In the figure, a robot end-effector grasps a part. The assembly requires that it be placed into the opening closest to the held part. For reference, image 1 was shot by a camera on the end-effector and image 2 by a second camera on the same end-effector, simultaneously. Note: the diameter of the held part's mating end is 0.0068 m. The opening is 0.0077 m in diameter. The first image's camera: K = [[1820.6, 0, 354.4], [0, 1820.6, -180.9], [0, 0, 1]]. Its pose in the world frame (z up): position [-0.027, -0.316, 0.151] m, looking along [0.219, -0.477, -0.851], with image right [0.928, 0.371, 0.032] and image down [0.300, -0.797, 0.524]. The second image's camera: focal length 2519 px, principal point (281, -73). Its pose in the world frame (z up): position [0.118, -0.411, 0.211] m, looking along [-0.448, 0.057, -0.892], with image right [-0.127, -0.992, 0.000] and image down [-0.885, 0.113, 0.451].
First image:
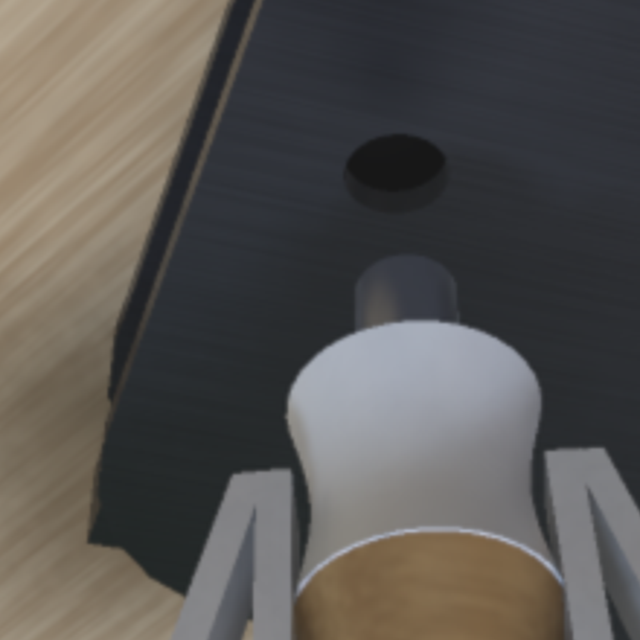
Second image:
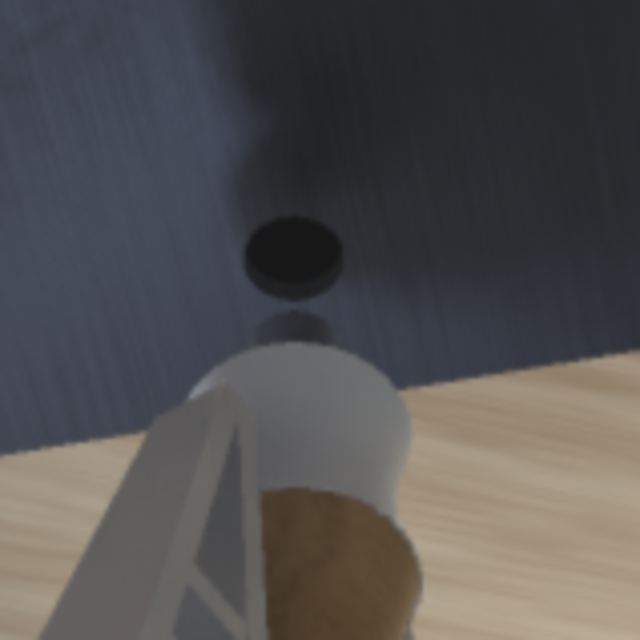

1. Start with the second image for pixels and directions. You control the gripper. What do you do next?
It's lined up and straight, so push it straight in.
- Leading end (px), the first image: (405, 289)
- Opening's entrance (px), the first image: (396, 174)
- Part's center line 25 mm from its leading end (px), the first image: (430, 627)
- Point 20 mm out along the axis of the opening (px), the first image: (413, 395)
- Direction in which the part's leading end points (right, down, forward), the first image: [-0.03, -0.52, 0.85]
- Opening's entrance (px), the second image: (293, 259)
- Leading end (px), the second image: (294, 348)
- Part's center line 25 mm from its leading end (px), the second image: (296, 589)
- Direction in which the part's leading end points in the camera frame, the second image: [0.00, -0.45, 0.89]
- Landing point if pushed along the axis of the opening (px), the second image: (293, 259)
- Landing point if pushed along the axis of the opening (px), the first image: (396, 174)
